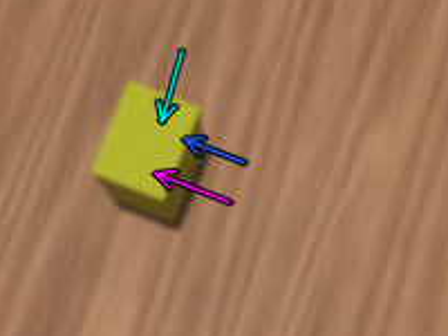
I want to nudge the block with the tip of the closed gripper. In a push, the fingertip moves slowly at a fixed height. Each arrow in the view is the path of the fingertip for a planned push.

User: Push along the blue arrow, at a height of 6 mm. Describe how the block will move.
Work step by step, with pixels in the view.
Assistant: The push goes from [245, 162] to [185, 139].
In the view, it goes mostly left.
The center of mass is at [153, 157]. Projected to the push's height, it's at [156, 167].
The push's line passes above the center of mass.
Pushing left, above the center of mass, turns it counterclockwise.
Answer: It slides, and turns counterclockwise by about 45° (seen from above).
